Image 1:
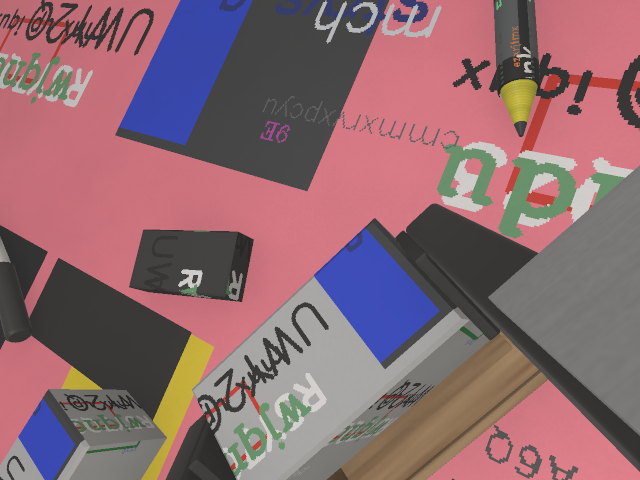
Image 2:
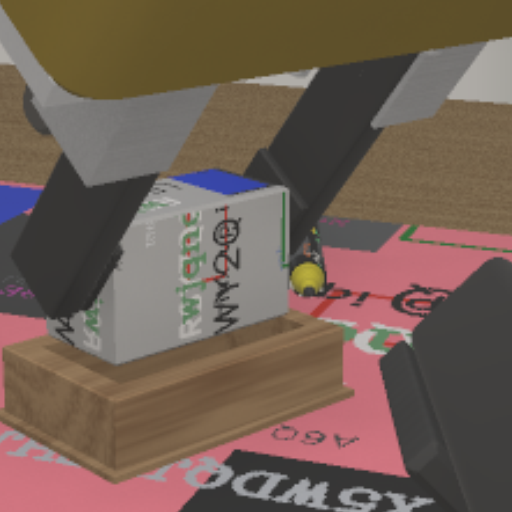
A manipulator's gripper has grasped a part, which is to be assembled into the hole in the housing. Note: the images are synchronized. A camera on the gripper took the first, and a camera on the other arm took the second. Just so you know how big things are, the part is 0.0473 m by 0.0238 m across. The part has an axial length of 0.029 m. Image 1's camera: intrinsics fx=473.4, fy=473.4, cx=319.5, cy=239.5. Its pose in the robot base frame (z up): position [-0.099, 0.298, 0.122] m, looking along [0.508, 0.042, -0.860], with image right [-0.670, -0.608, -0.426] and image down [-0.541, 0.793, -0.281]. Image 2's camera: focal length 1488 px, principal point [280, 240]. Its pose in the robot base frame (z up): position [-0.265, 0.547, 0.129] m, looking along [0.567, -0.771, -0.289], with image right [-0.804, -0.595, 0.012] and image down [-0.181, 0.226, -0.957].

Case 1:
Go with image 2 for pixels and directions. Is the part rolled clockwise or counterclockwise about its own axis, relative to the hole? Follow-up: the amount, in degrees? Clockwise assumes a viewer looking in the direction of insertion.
0°
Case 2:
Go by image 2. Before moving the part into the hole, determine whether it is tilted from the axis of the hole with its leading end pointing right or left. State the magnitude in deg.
0°
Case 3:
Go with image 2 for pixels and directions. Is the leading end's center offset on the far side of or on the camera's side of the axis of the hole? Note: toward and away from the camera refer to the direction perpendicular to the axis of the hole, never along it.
Far side
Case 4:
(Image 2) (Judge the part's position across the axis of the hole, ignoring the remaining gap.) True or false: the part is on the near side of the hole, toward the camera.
False
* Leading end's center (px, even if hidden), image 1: [371, 367]
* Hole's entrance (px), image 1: [379, 374]
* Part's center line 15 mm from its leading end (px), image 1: [345, 363]
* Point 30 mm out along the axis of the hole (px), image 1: [323, 367]
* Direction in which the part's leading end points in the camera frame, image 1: [0.43, 0.28, 0.86]
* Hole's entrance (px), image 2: [176, 336]
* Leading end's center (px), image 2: [170, 326]
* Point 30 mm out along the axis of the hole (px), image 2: [175, 201]
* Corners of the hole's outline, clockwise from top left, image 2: [41, 346], [224, 295], [305, 325], [120, 384]
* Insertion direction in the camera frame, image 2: [-0.01, 0.96, 0.29]
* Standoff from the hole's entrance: 1.8 mm
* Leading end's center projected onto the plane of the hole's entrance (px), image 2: [170, 334]
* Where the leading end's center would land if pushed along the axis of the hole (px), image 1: [373, 367]
